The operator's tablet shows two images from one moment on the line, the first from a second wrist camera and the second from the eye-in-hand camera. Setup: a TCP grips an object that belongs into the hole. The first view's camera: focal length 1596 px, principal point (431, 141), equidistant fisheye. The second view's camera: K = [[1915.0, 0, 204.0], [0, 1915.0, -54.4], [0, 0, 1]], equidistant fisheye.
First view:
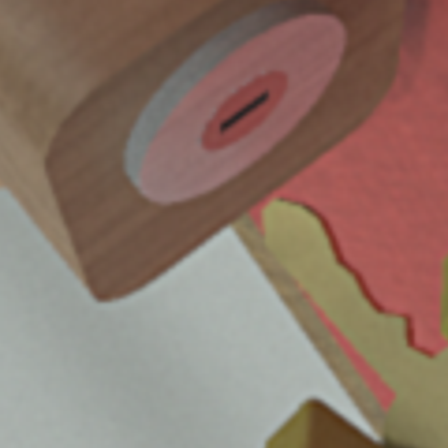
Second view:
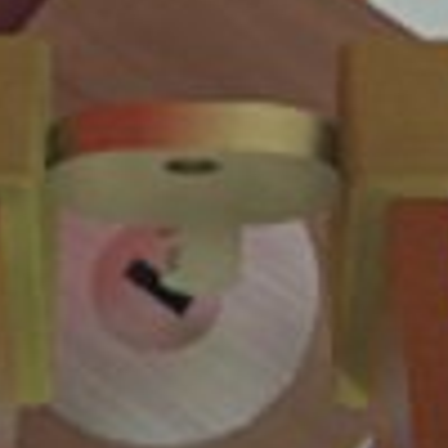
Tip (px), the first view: (272, 205)
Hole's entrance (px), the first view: (244, 111)
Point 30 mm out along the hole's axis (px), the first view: (413, 300)
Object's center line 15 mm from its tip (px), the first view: (357, 301)
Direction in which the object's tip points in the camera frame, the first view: [-0.66, -0.70, 0.28]
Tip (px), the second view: (201, 282)
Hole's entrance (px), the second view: (158, 286)
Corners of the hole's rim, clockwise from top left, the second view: (136, 254), (196, 298), (180, 318), (120, 275)
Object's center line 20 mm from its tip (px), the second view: (197, 226)
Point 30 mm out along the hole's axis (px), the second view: (144, 204)
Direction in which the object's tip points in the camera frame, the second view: [0.01, 0.39, 0.92]
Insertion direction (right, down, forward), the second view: [0.01, 0.39, 0.92]
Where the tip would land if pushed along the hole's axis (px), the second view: (203, 308)
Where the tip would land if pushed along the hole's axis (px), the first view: (213, 137)
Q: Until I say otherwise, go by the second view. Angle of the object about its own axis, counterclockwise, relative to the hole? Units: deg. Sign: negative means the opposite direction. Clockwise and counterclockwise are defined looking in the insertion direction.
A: 36
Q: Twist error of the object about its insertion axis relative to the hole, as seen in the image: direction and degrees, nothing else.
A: counterclockwise 36°
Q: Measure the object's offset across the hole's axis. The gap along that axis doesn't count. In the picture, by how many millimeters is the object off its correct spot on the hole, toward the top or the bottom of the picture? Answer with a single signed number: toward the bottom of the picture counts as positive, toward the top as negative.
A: +2 mm
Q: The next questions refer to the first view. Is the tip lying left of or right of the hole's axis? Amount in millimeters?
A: 5 mm left
